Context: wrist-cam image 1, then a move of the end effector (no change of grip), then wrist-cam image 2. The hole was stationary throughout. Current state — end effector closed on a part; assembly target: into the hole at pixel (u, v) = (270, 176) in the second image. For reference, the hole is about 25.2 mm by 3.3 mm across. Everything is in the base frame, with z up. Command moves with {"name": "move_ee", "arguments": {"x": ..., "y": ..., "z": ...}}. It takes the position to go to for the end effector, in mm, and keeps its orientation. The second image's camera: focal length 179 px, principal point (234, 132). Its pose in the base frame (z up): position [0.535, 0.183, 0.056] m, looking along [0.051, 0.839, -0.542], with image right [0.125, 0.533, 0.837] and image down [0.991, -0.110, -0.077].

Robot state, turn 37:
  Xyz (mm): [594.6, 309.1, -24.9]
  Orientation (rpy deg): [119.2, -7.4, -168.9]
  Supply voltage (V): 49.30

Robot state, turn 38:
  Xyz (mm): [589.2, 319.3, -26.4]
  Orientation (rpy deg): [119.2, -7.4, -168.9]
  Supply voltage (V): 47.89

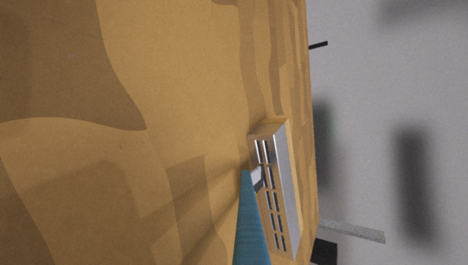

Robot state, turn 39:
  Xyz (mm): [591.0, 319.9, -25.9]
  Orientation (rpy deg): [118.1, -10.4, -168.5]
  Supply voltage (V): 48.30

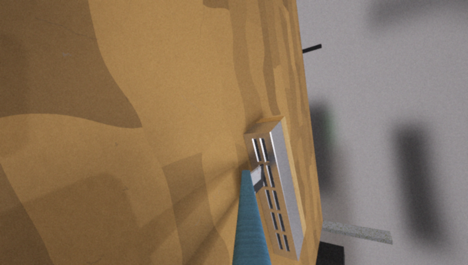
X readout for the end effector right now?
591.0
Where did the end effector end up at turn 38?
[589.2, 319.3, -26.4]
